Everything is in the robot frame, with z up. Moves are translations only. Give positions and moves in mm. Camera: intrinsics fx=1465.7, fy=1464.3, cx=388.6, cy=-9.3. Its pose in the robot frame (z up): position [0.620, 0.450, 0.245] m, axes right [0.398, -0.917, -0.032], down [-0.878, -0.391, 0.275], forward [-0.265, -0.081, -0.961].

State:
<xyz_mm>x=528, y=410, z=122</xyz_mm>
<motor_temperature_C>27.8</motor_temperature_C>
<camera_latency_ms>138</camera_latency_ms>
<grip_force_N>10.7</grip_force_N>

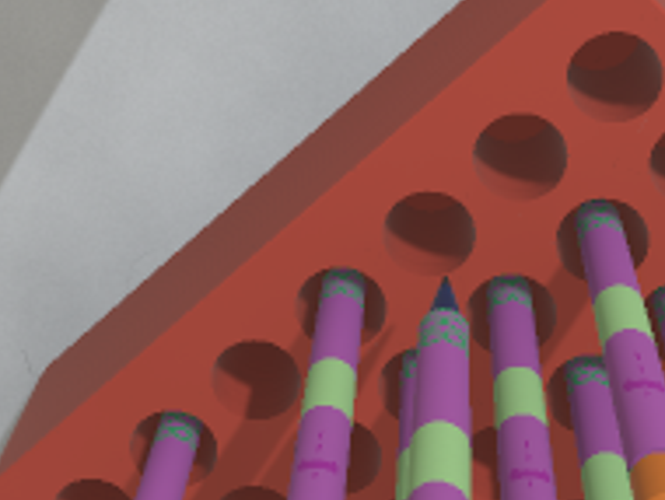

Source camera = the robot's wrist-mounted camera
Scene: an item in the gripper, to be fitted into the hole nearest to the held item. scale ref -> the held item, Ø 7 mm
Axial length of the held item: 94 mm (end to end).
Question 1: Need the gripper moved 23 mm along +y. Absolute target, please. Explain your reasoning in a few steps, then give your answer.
Now at x=528, y=410, z=122
Move by x=0, y=23, z=0
x: 528 + 0 = 528
y: 410 + 23 = 433
z: 122 + 0 = 122
Answer: x=528, y=433, z=122

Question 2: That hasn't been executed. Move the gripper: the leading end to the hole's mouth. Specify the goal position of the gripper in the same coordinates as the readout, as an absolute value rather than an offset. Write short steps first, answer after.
Now at x=528, y=410, z=122
Move by x=1, y=3, z=-11
x: 528 + 1 = 529
y: 410 + 3 = 413
z: 122 - 11 = 111
Answer: x=529, y=413, z=111
